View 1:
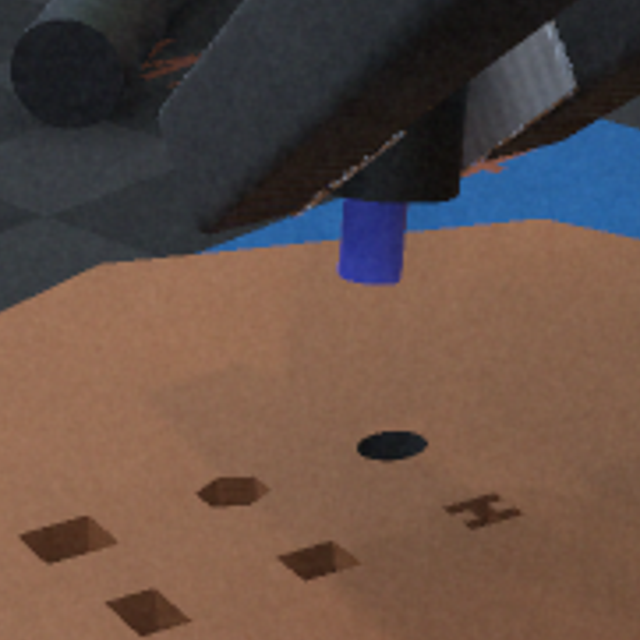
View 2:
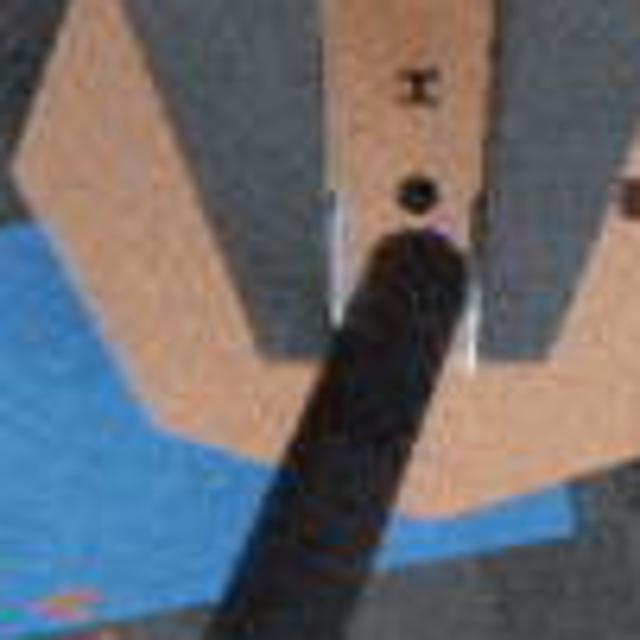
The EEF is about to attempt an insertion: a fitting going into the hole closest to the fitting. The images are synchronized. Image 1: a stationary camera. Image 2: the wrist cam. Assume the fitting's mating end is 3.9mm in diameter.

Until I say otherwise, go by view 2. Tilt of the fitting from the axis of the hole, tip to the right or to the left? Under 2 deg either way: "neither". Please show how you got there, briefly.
Tip at x=432, y=242
50 mm back along its center line: x=295, y=589
If it were straight, that would be at x=439, y=569
The difference has a component of 145.3 px to the left
At about 13.22 px/mm, that's 145.3 / 13.22 = 11.0 mm
Its tail end leans asin(11.0 / 50) = 13° that way, so its tip points to the right
Answer: right
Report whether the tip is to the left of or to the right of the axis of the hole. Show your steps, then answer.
Tip at x=432, y=242, hole at x=417, y=195
Gap along the axis ≈ 12.2 mm
Pushed straight in, it lands at x=431, y=181
Its miss has a component of 14.2 px to the right
Scale that way ≈ 10.16 px/mm
Offset = 14.2 / 10.16 = 1.4 mm
Answer: right
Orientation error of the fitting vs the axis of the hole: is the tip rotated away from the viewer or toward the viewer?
toward
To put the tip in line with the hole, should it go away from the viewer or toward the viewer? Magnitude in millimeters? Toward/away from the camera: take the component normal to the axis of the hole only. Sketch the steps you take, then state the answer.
View 2: tip at x=432, y=242, hole at x=417, y=195
View 1: tip at x=369, y=277, hole at x=391, y=445
Let g be the gap along the axis, d the offset away from view 2's camera, and s the offset to the right in view 2
s ≈ 1.4 mm
In view 2 it looks 4.4 mm out along the axis: 0.47 g + 0.88 d - 0.01 s = 4.4
In view 1 it looks 10.2 mm out along the axis: 0.91 g + 0.36 d - 0.2 s = 10.2
Solving: g = 12.1 mm, d = -1.4 mm
Answer: 1.4 mm away
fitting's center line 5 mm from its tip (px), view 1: x=376, y=198
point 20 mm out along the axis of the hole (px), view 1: x=366, y=145
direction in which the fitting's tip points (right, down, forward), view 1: [-0.08, 0.99, 0.10]
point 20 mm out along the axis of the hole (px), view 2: x=418, y=299
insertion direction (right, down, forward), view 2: [0.00, -0.58, 0.81]
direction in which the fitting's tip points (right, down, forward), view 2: [0.22, -0.62, 0.76]
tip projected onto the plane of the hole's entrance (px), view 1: x=384, y=459
